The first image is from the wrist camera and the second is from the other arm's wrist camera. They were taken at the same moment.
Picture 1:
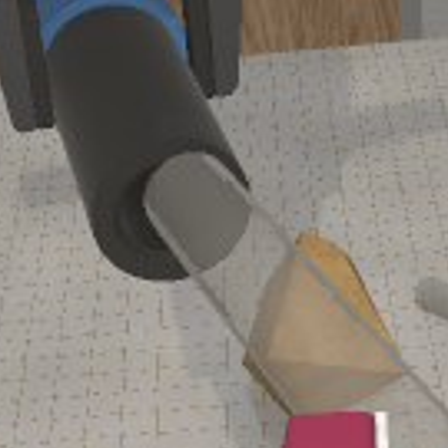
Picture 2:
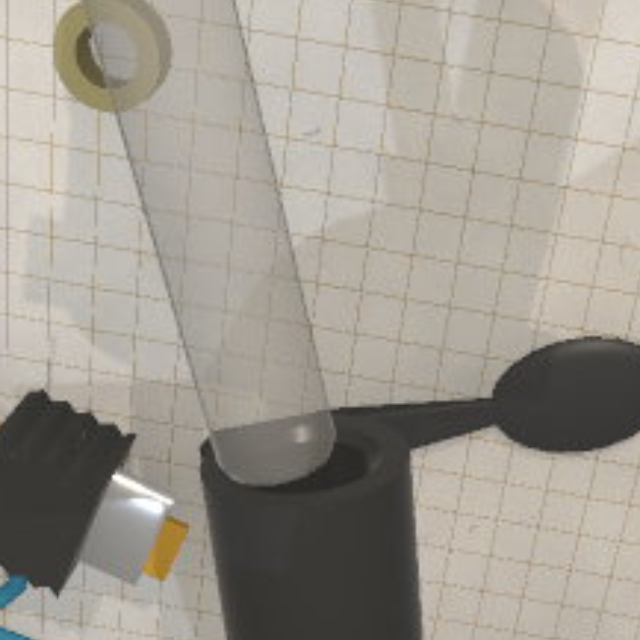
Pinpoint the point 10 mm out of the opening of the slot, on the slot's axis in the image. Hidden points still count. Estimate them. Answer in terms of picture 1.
(190, 255)
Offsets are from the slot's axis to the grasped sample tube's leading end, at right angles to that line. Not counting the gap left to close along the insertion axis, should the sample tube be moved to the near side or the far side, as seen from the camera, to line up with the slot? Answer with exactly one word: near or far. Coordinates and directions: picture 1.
far
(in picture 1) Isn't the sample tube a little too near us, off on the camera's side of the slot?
Yes
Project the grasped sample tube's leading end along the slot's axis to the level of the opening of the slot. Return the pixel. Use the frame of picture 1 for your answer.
(183, 186)
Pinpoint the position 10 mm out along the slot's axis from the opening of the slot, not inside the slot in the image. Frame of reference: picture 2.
(292, 346)
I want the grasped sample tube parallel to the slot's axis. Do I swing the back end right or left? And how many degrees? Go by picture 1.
left, 6.8 deg
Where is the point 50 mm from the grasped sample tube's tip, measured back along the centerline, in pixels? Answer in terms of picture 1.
(359, 402)
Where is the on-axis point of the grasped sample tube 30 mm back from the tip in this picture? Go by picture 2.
(182, 89)
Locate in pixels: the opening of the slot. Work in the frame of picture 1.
(171, 211)
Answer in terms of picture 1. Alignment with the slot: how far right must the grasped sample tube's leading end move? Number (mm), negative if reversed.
-2.3
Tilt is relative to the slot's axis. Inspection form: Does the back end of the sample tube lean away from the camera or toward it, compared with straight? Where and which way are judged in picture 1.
The back end leans 4.2° toward the camera.
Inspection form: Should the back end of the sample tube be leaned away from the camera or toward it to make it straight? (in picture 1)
The back end should be leaned 4.2° away from the camera.
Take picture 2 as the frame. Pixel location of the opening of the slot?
(305, 458)
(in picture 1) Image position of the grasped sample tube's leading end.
(186, 193)
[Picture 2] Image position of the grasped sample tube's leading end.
(278, 455)
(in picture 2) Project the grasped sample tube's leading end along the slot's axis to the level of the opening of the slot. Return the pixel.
(280, 473)
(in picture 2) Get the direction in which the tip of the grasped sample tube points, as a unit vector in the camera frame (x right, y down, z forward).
[0.17, 0.78, 0.61]
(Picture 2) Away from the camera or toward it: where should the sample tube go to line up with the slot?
Away from it
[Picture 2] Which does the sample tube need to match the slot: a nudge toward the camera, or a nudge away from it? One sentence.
It needs a nudge away from the camera.
